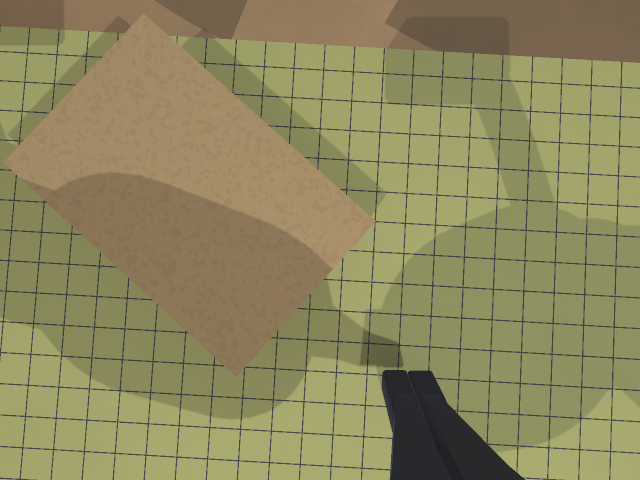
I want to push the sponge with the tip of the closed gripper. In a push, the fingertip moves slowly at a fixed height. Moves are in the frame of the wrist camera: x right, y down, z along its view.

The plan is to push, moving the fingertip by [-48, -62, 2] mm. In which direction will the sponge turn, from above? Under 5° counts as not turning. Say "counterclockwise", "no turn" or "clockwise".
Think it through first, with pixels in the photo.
The push goes from [406, 379] to [286, 223].
In the photo, it goes mostly up.
The center of mass is at [205, 198]. Projected to the push's height, it's at [209, 200].
The push's line passes right of the center of mass.
Pushing up, right of the center of mass, turns it counterclockwise.
Answer: counterclockwise

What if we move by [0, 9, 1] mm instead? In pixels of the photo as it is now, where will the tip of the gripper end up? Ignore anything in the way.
[406, 401]

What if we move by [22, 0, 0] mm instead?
[462, 379]
